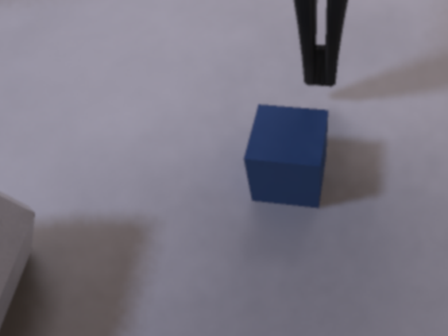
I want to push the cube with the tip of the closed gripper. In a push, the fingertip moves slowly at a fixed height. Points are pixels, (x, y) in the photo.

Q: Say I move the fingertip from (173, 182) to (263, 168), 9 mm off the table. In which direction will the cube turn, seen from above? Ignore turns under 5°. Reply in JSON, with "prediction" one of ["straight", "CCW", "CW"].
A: {"prediction": "straight"}
